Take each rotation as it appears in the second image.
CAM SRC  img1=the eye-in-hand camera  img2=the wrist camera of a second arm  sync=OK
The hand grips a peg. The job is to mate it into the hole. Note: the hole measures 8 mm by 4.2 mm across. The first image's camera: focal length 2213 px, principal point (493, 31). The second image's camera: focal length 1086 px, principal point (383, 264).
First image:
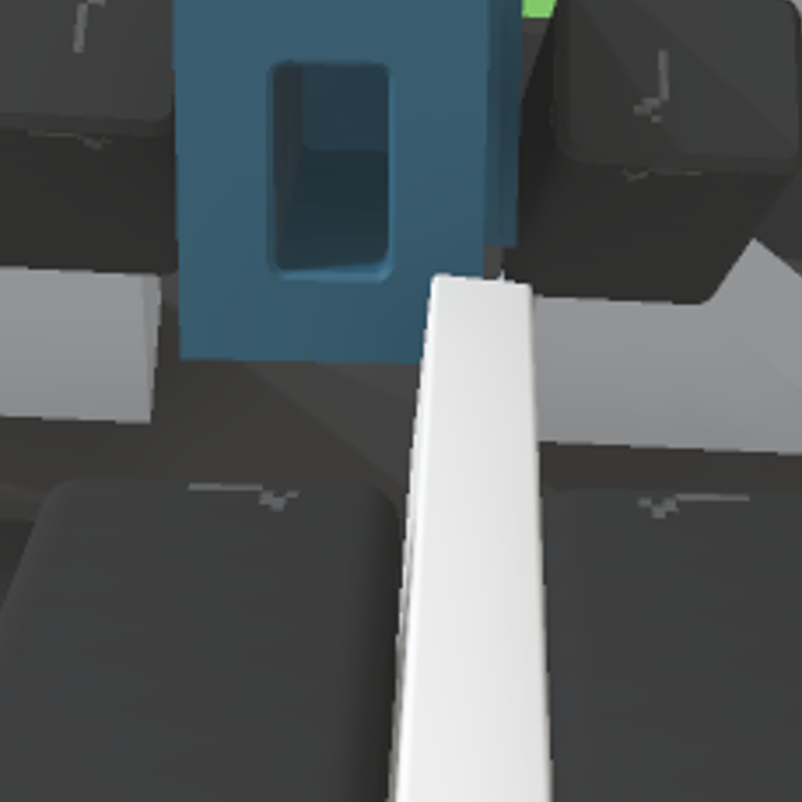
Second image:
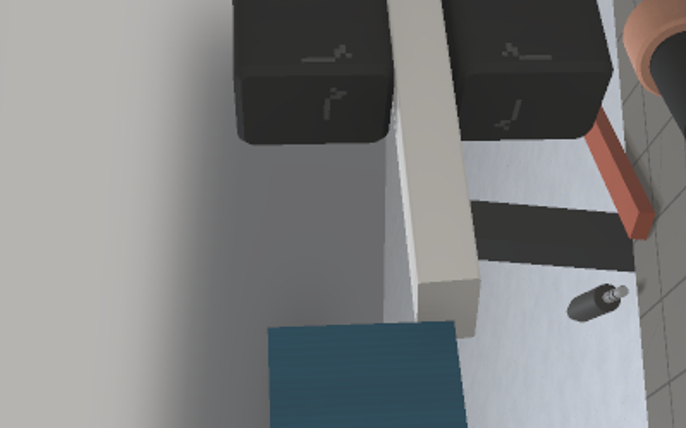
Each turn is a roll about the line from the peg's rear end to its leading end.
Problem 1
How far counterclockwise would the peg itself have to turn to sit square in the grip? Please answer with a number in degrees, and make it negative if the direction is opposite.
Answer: -5.3
